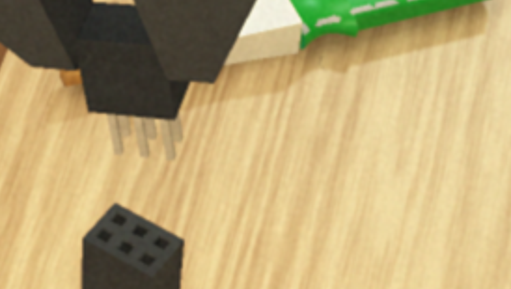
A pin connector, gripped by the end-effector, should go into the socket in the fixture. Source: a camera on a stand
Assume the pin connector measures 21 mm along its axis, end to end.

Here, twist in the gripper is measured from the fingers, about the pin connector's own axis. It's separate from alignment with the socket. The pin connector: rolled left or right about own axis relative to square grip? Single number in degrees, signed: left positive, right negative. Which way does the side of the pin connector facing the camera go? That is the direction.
1.5
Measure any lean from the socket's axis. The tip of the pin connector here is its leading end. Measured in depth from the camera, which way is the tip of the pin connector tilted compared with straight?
Toward the camera
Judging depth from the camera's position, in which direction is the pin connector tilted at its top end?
Away from the camera's position
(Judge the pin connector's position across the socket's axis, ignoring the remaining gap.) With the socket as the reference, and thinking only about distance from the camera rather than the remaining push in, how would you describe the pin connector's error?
Further from the camera than the target
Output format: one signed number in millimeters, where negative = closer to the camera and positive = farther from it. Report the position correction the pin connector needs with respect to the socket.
-0.7
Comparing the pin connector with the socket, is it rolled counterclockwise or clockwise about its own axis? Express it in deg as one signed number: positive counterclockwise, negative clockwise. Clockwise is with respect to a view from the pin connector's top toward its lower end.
17.9
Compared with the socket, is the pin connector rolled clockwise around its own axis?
no
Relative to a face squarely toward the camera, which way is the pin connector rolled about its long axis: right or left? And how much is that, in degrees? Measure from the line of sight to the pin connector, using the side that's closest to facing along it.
left, 22.6 deg
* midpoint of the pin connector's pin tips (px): (148, 145)
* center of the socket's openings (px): (133, 238)
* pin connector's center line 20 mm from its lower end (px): (128, 27)
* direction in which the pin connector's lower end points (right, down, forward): [0.20, 0.74, 0.64]
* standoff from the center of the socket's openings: 18.5 mm
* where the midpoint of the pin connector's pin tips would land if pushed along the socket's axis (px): (143, 235)
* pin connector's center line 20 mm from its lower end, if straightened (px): (155, 37)
